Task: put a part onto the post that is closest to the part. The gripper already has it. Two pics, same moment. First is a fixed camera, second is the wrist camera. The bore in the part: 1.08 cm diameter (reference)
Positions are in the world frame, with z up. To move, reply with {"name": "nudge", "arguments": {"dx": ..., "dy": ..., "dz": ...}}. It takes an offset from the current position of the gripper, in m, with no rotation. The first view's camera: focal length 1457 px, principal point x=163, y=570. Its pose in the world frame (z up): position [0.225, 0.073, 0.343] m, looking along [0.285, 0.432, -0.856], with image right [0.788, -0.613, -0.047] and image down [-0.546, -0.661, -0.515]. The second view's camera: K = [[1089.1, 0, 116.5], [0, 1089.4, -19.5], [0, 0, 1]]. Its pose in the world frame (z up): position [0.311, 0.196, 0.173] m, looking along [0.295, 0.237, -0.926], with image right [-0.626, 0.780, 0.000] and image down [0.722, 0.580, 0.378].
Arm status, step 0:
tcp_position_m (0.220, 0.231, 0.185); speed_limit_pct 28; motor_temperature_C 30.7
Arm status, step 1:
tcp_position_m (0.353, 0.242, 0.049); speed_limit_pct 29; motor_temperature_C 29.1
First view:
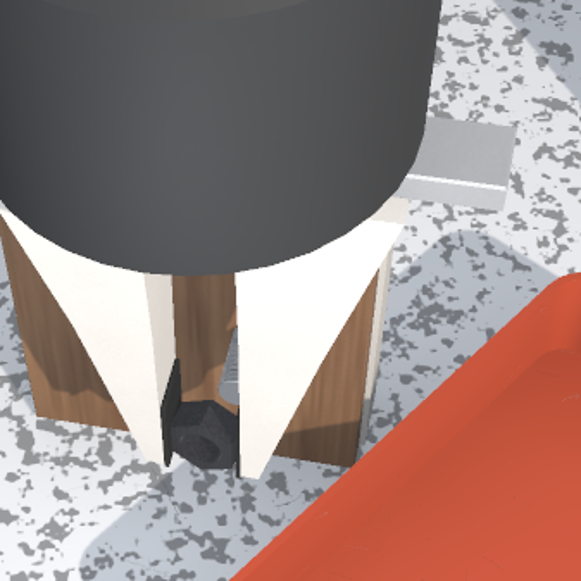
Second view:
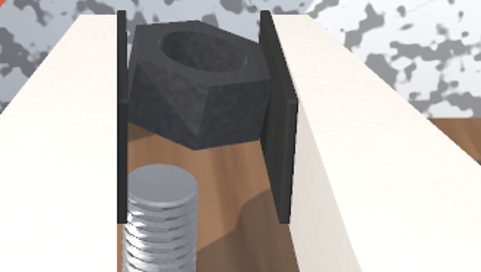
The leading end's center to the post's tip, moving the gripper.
{"name": "nudge", "arguments": {"dx": 0.011, "dy": 0.005, "dz": -0.004}}
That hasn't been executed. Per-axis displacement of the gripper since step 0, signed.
(0.133, 0.011, -0.136)
